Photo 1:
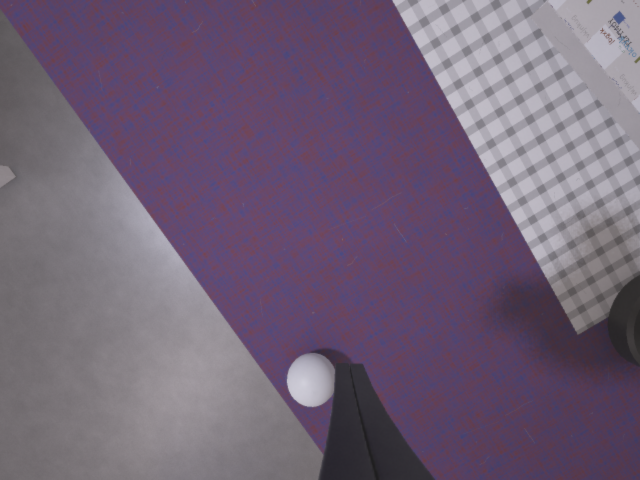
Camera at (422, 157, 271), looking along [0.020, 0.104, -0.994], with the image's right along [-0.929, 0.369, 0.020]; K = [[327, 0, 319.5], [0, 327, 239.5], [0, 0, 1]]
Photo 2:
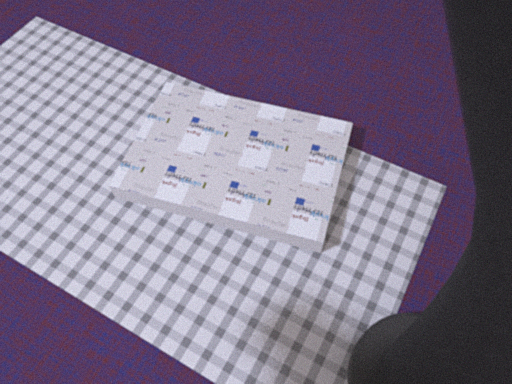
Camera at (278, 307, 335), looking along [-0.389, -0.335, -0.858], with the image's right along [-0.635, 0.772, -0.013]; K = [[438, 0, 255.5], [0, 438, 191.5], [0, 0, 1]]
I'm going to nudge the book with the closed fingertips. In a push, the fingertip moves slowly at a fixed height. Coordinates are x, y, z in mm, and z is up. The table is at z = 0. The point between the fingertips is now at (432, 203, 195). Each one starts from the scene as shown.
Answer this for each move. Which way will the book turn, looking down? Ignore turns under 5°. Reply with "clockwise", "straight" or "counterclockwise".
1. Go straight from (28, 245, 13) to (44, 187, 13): counterclockwise
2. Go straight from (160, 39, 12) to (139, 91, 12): straight
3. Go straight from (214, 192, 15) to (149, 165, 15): straight
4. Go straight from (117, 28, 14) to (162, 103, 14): counterclockwise
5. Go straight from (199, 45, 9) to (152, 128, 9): counterclockwise
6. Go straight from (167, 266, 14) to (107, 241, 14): counterclockwise
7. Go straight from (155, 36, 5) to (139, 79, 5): straight
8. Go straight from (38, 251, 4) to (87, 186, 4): straight
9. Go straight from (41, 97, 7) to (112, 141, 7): straight
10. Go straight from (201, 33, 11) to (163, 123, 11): counterclockwise
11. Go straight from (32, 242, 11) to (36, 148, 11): counterclockwise
